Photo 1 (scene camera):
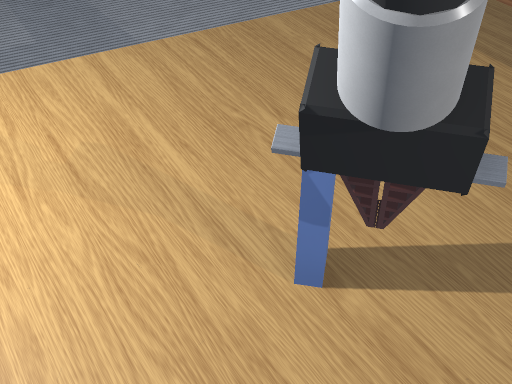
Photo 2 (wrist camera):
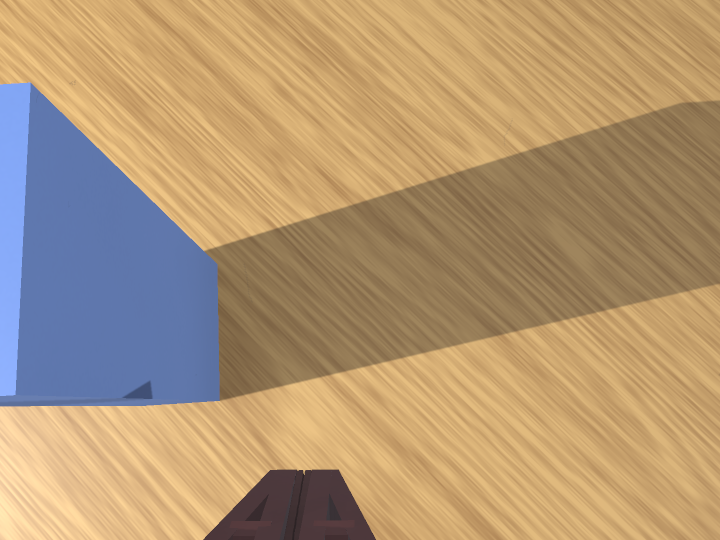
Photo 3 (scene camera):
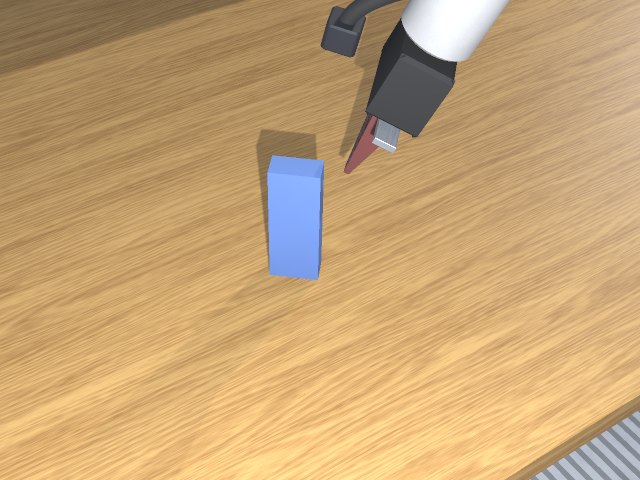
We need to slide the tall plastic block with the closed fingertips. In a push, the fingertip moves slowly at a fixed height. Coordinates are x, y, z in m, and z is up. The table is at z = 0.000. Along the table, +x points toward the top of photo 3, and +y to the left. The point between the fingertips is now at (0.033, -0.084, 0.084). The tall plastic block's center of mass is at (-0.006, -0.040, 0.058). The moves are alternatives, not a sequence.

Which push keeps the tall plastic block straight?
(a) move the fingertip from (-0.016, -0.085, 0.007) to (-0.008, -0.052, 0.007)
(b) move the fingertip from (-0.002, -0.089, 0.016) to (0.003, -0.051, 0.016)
(a)

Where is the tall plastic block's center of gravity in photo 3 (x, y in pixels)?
(295, 220)
